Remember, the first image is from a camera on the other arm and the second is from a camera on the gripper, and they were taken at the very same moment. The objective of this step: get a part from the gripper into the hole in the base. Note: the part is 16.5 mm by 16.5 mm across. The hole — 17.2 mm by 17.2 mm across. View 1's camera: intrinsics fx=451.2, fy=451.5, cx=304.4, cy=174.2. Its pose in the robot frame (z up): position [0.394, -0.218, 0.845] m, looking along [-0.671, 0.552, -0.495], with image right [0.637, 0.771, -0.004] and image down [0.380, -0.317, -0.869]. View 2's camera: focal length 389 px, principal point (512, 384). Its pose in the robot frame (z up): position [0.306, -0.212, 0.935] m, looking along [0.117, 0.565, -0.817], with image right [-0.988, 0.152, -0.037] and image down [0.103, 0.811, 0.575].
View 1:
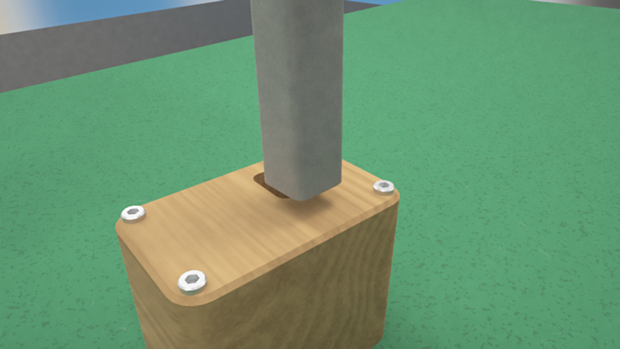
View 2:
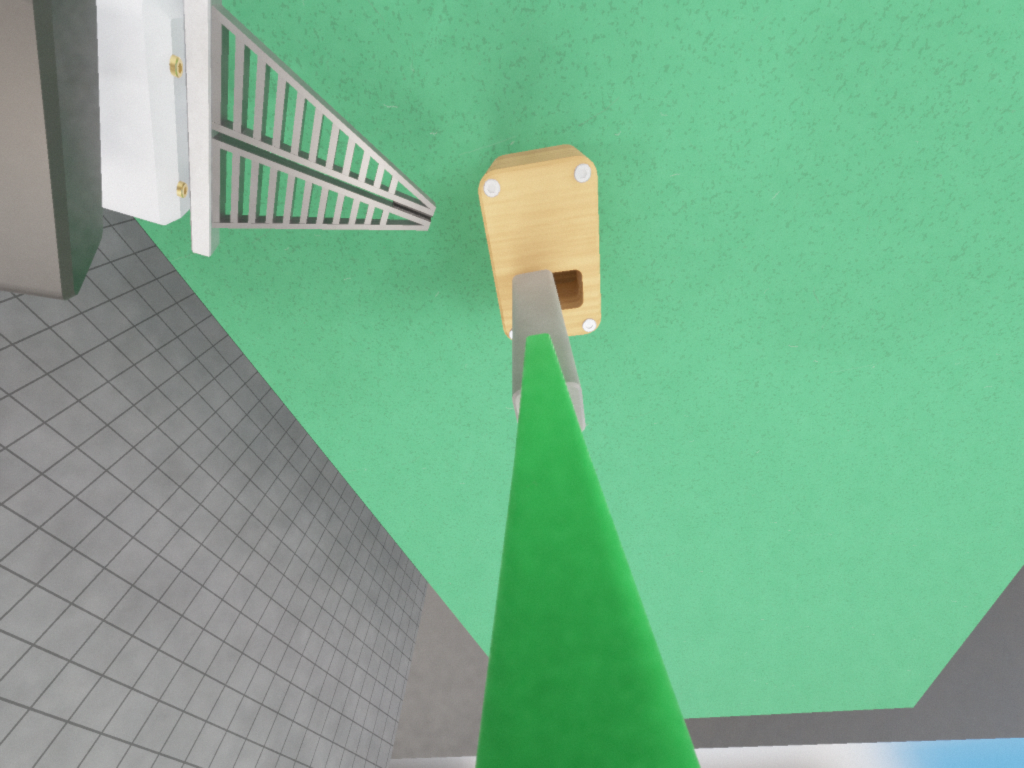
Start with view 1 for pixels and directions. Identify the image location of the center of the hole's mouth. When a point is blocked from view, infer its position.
(288, 179)
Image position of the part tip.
(303, 182)
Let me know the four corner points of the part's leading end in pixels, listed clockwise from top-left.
(264, 182), (305, 165), (342, 183), (300, 203)
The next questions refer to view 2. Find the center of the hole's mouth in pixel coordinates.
(562, 291)
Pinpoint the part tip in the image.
(534, 290)
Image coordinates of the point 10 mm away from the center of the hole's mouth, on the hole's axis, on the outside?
(564, 300)
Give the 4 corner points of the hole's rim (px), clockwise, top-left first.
(540, 274), (582, 268), (584, 307), (544, 312)
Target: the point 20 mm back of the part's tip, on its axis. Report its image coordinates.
(536, 311)
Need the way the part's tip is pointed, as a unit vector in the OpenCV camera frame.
[0.00, -0.57, 0.82]
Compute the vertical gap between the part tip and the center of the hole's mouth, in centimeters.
0.55
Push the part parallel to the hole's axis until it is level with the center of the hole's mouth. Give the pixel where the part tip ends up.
(534, 285)
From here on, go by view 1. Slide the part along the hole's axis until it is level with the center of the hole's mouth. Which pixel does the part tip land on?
(303, 199)
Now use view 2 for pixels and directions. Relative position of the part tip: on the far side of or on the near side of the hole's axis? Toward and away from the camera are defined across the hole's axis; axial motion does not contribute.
near side
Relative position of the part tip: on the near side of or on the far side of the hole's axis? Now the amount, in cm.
0.39 cm to the near side
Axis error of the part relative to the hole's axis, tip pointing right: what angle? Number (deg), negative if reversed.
-2
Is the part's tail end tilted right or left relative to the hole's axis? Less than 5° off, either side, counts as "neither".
neither
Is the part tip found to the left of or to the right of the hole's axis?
left
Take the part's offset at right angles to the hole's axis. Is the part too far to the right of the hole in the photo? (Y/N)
N
